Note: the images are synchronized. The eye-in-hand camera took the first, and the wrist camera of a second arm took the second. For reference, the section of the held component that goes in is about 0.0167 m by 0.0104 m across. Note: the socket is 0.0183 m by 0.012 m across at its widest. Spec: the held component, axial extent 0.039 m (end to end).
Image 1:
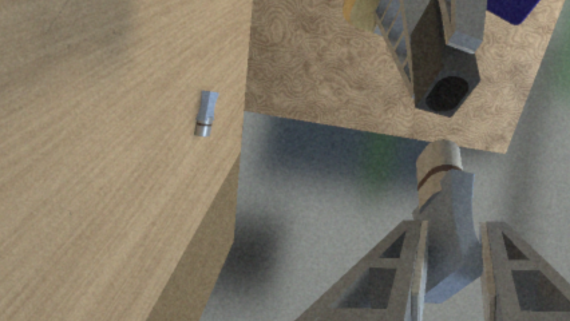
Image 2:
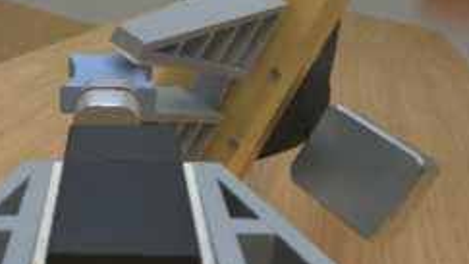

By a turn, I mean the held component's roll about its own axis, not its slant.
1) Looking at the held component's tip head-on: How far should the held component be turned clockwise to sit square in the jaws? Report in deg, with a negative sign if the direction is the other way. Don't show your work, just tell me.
28

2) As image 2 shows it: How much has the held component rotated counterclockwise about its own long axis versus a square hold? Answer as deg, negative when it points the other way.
28
